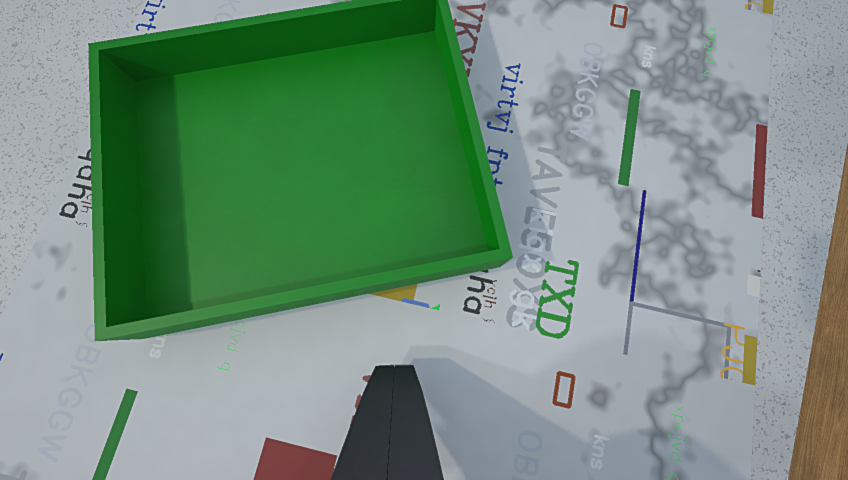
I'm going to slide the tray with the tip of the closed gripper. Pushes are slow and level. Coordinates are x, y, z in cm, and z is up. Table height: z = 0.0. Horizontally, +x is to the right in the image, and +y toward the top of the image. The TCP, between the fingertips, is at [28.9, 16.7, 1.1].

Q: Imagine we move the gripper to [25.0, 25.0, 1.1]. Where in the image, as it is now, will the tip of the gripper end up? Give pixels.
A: [305, 163]

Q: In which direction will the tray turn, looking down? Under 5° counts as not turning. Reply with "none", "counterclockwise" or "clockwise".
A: none
